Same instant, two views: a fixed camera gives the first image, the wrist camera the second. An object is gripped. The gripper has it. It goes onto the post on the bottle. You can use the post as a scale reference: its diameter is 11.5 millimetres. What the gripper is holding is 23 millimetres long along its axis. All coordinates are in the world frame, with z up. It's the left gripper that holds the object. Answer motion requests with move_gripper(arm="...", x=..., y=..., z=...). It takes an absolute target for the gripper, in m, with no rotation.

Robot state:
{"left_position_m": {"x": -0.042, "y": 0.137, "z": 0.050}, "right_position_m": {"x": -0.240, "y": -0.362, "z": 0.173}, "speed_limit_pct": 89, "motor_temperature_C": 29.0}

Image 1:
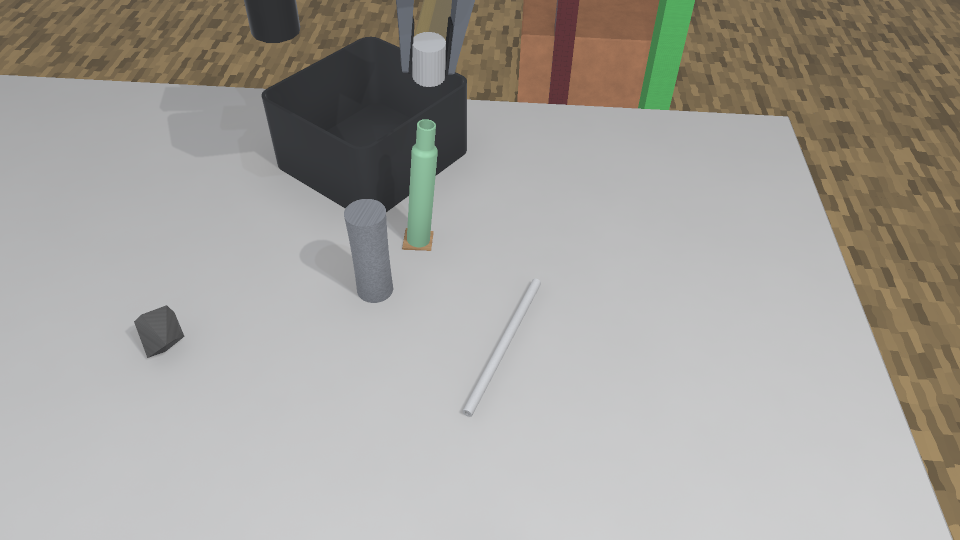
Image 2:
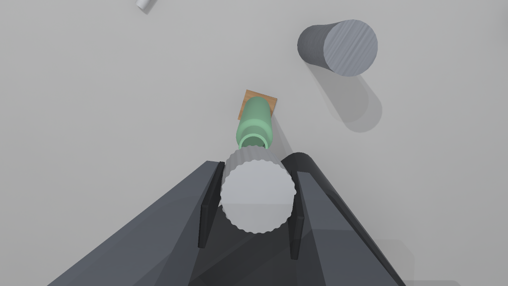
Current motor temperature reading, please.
29.0 C

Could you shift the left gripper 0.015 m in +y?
move_gripper(arm="left", x=-0.042, y=0.152, z=0.050)
